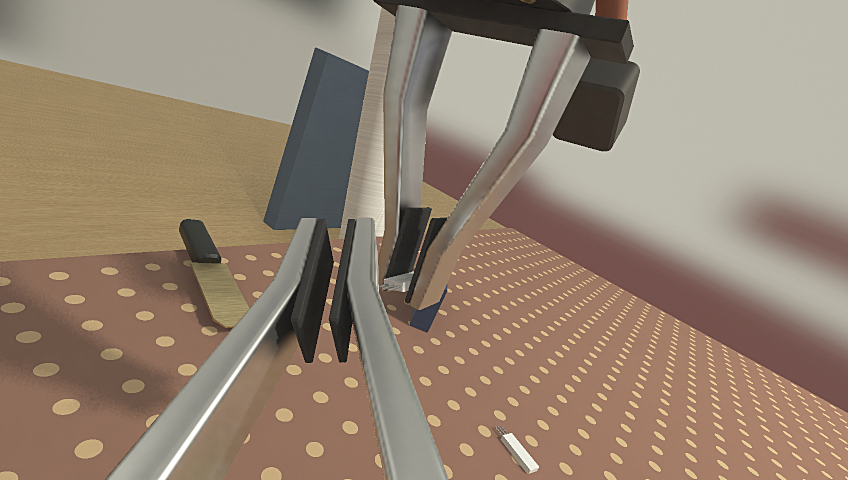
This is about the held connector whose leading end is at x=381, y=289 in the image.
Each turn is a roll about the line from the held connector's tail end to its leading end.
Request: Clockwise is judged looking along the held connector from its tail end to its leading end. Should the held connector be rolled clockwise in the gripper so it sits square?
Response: no
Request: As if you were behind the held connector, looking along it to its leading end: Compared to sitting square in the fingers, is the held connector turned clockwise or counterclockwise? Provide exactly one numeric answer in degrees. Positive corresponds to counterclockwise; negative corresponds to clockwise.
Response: -16
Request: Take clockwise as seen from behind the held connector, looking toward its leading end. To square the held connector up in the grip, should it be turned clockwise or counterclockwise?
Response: counterclockwise
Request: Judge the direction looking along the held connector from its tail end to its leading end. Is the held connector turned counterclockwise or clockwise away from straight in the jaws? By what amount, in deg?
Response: clockwise, 16°
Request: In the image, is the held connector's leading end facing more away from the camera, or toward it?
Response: toward
